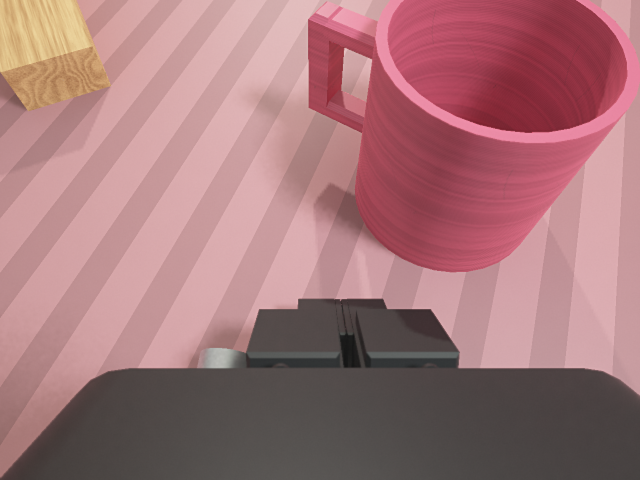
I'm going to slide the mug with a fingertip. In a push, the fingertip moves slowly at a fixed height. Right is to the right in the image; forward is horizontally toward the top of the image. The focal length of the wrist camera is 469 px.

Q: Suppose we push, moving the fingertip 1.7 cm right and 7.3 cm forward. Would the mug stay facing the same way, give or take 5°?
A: No.
